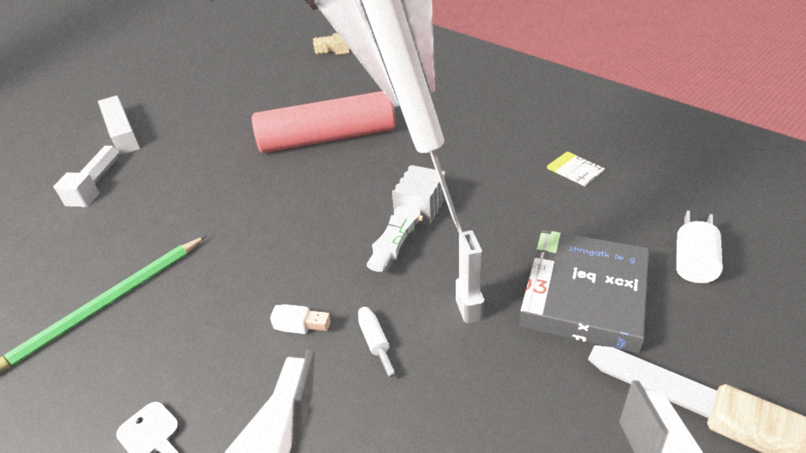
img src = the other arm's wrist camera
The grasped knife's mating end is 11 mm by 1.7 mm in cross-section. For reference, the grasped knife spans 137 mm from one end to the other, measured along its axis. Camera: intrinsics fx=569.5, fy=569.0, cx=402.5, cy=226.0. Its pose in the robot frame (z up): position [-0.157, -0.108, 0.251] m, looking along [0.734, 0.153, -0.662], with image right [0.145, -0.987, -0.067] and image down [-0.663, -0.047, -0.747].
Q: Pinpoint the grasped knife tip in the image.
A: (460, 233)
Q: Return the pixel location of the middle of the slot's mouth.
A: (470, 242)
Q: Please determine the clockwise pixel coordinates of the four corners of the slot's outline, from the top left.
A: (464, 234), (469, 233), (476, 249), (471, 250)
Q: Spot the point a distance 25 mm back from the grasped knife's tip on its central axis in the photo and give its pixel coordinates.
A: (448, 198)
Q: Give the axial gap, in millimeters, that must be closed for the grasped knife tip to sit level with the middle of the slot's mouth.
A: 1.0 mm
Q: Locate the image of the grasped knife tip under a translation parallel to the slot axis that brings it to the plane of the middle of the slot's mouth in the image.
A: (460, 234)
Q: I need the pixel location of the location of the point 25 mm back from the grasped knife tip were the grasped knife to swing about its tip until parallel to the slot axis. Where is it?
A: (460, 195)
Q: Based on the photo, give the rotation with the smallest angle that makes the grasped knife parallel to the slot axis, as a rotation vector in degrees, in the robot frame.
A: [13, 5, 0]
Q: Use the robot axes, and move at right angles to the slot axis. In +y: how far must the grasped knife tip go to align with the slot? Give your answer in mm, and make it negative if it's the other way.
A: -5.6
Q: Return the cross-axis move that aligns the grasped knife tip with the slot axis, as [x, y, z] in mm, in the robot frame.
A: [-5.2, -5.6, 0.0]
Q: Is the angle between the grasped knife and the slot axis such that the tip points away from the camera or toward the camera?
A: Away
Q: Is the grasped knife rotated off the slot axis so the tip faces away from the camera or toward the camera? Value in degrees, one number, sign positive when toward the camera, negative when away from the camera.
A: -4
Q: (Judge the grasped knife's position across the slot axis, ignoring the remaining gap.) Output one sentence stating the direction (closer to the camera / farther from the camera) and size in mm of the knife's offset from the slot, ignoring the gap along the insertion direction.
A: The knife is 5.5 mm farther from the camera.
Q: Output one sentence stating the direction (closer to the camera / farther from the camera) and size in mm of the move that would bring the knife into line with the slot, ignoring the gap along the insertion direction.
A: Move it 5.5 mm closer to the camera.
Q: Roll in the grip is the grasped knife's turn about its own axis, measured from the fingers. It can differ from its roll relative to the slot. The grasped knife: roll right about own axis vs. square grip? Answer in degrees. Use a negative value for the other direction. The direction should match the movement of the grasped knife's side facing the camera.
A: 0
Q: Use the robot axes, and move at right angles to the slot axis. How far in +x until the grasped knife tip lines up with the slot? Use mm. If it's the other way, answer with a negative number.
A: -5.2
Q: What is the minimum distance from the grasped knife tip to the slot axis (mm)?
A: 7.6 mm
